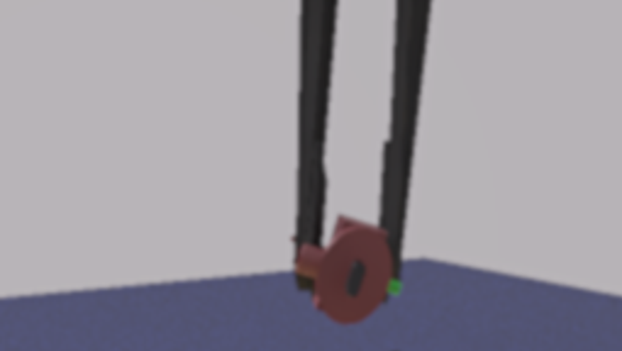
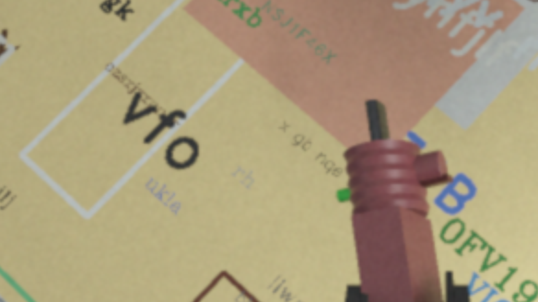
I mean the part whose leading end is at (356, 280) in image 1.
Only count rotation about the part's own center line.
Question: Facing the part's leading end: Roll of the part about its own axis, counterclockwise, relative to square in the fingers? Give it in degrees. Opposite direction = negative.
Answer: -18
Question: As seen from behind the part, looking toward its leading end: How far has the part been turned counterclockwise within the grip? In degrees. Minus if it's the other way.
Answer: 18
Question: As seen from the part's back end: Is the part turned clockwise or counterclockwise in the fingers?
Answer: counterclockwise
